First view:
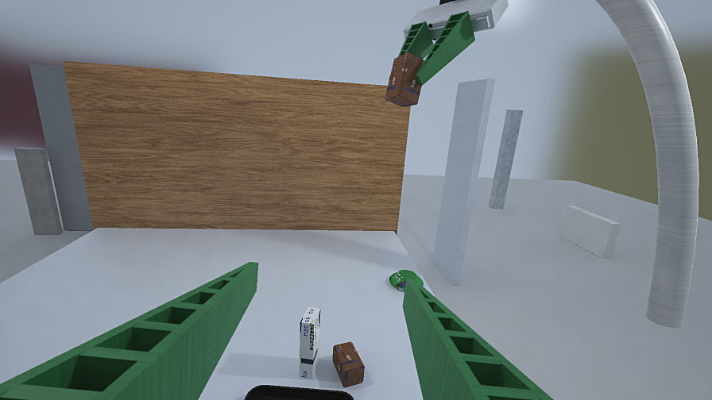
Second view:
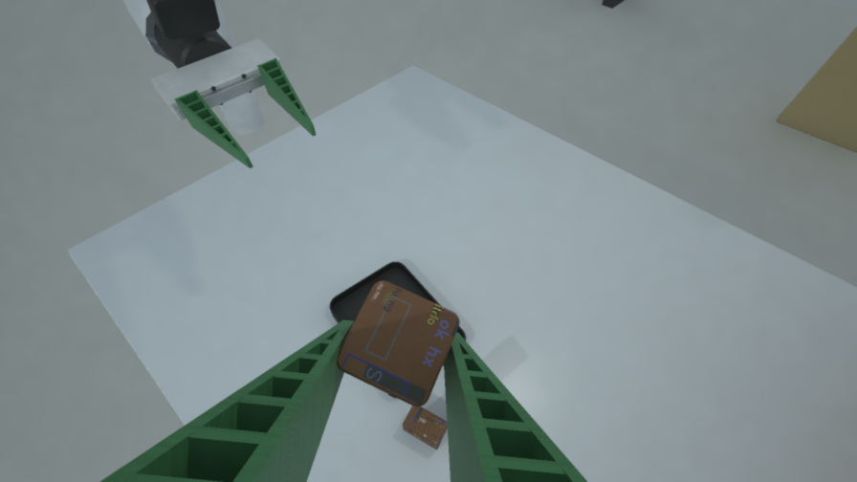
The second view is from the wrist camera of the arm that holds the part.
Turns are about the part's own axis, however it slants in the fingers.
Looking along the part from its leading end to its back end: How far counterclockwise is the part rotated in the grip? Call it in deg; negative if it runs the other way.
18.6
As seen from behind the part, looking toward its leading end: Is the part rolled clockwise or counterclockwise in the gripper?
Clockwise
